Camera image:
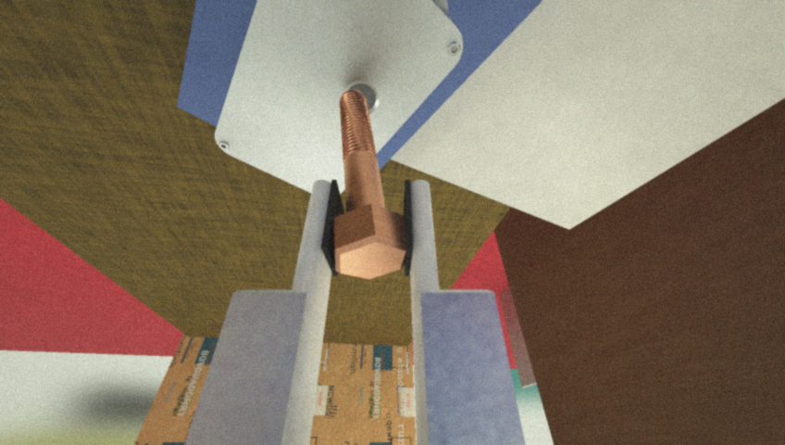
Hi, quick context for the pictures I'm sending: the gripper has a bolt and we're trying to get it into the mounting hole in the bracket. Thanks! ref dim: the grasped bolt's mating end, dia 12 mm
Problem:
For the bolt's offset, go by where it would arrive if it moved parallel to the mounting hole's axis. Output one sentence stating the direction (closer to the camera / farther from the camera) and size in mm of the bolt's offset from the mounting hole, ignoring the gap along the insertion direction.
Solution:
The bolt is 2 mm closer to the camera.
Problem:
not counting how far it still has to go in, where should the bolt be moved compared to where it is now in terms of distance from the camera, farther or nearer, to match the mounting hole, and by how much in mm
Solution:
farther, 2 mm
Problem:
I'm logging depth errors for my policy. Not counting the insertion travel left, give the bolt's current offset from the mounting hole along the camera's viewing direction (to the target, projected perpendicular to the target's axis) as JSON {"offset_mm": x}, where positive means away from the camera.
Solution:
{"offset_mm": -2}
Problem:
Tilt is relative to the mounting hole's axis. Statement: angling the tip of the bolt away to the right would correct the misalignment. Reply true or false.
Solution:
true
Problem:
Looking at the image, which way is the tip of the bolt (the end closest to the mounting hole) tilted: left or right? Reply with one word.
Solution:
left
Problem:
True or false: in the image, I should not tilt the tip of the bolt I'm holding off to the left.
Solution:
True
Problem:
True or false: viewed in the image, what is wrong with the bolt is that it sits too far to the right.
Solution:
False
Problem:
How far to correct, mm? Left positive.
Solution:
-3 mm
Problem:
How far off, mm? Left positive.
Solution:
3 mm
